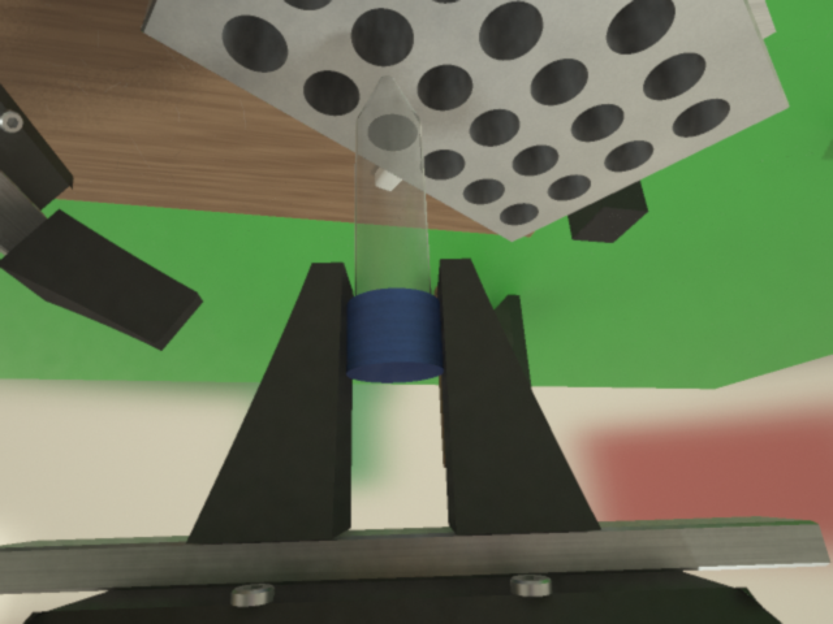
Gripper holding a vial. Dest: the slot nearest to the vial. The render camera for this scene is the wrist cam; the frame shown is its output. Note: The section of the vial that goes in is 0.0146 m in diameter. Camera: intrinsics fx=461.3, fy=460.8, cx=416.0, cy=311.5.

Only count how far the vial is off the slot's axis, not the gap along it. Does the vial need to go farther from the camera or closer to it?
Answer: Farther from the camera, by 0.6 mm.
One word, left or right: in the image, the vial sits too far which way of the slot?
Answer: right
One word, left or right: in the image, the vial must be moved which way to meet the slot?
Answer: left
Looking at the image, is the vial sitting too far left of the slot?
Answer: No
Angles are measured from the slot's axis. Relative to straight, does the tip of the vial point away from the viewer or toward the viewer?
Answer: toward
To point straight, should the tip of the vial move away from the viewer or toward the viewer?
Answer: away
